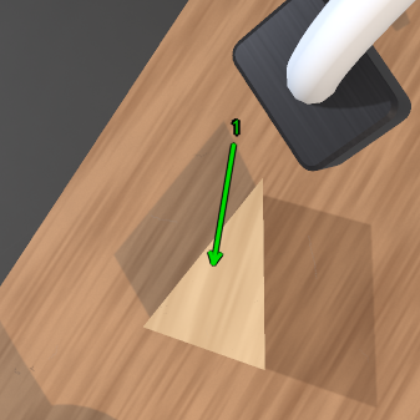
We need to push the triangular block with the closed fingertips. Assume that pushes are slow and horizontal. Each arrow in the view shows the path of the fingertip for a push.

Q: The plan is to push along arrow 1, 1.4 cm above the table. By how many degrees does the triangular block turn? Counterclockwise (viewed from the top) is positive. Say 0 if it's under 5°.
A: -20
